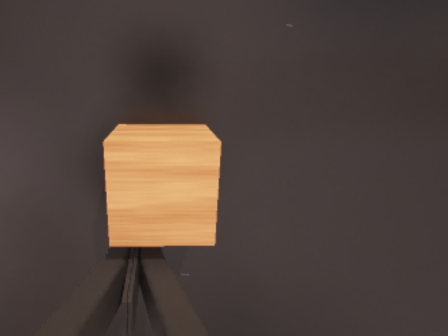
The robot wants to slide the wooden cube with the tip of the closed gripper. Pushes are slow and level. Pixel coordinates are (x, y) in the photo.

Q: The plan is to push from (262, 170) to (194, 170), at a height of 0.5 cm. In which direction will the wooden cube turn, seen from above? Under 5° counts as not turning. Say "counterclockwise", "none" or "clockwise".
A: none
